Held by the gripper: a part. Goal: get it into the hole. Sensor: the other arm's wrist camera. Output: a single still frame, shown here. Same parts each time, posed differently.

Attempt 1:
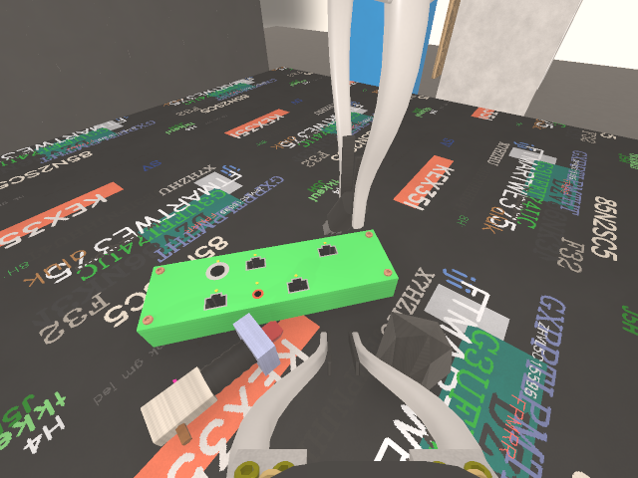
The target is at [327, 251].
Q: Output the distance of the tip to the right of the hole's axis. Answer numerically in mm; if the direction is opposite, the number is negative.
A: 2.6
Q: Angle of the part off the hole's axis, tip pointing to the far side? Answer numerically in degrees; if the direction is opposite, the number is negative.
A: 26
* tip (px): [331, 229]
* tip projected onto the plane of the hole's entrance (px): [331, 250]
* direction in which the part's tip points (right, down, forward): [-0.28, 0.31, 0.91]

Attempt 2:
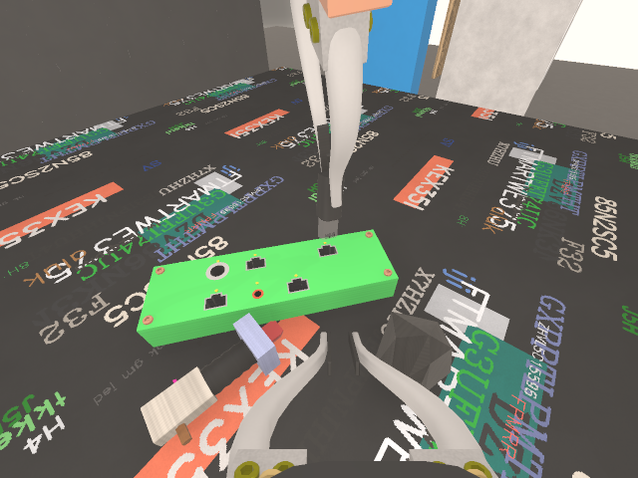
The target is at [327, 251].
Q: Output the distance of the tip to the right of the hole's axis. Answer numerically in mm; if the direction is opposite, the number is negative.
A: -0.1
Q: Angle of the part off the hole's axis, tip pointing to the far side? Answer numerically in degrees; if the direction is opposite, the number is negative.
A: -17
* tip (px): [327, 236]
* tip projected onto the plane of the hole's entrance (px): [327, 253]
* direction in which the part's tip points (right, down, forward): [-0.05, 0.88, 0.47]

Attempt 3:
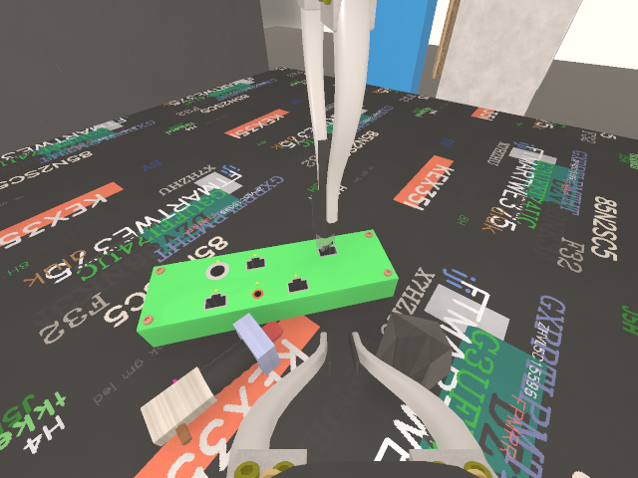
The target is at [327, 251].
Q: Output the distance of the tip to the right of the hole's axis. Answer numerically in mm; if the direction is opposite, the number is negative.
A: -1.5
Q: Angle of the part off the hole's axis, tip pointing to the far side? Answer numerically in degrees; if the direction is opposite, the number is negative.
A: 1
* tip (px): [325, 245]
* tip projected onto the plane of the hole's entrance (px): [325, 254]
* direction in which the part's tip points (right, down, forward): [0.00, 0.70, 0.72]

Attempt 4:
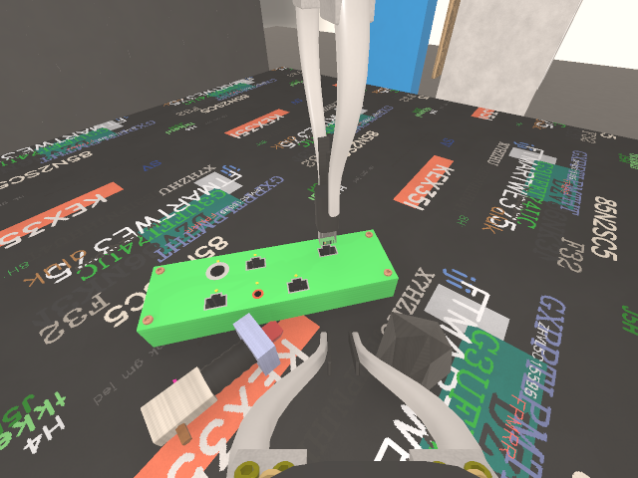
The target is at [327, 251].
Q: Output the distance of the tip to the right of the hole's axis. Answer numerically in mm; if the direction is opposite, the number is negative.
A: -0.3
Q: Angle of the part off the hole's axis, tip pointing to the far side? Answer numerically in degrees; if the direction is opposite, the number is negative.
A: 0
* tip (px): [327, 241]
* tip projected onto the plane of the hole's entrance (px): [327, 251]
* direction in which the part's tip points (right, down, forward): [0.01, 0.71, 0.70]

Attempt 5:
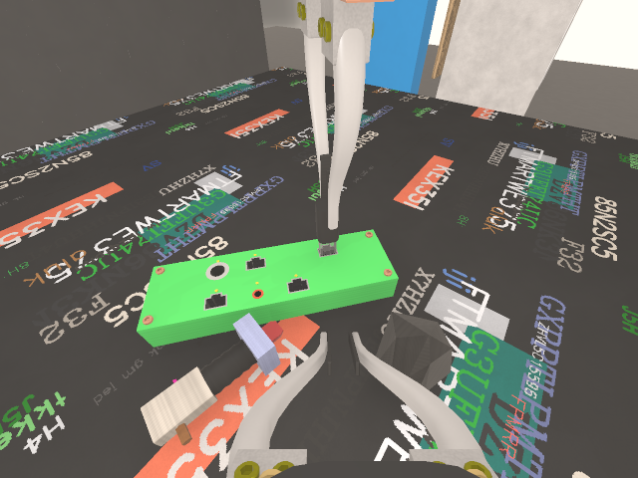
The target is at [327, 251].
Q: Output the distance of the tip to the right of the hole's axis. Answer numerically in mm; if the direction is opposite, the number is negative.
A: -0.1
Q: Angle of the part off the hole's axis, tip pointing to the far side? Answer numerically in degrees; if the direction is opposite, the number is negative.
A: 0
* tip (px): [327, 251]
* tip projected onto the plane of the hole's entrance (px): [327, 251]
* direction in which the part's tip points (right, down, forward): [0.01, 0.71, 0.71]

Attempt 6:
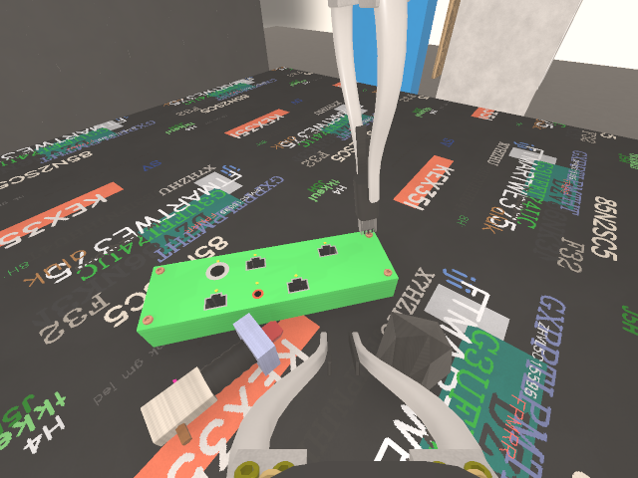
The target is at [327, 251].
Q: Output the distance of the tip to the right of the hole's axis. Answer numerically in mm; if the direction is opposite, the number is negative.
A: 28.2
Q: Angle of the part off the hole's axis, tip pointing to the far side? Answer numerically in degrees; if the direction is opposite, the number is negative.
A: -2
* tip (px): [367, 230]
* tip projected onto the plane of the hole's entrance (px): [366, 242]
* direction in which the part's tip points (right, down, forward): [0.13, 0.74, 0.66]
